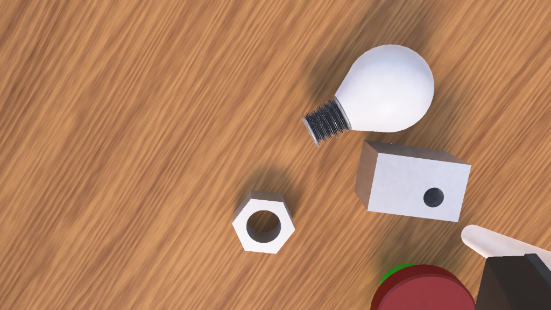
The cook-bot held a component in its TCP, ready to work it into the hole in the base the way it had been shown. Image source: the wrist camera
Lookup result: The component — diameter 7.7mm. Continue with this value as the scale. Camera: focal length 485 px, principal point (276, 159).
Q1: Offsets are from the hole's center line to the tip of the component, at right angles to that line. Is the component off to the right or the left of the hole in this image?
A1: The left
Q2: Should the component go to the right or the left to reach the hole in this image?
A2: The right
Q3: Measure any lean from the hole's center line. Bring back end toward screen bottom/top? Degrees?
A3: Toward screen bottom, 16.7°
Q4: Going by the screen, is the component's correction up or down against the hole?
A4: The correction is up on the screen.
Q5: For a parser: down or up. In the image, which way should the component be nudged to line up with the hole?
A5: up
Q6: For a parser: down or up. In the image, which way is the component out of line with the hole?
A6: down
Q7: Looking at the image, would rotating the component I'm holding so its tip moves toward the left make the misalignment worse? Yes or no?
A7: No
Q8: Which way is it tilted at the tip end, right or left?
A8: right
